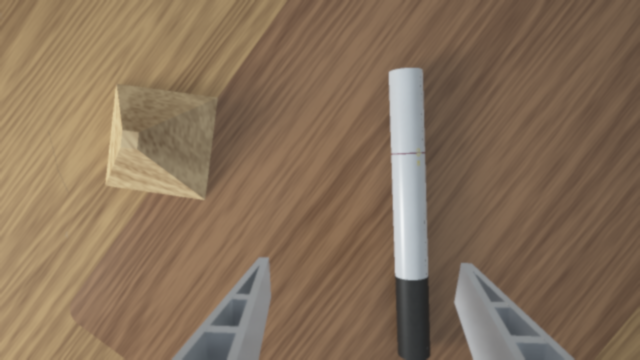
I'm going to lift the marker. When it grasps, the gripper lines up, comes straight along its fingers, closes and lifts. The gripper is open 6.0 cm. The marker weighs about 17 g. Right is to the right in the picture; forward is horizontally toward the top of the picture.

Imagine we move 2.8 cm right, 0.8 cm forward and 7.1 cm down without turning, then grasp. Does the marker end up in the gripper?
Yes.

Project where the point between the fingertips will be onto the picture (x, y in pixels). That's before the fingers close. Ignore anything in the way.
(411, 221)

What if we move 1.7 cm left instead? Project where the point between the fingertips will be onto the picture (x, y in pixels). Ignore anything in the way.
(311, 279)

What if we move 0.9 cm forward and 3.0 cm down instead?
(357, 234)
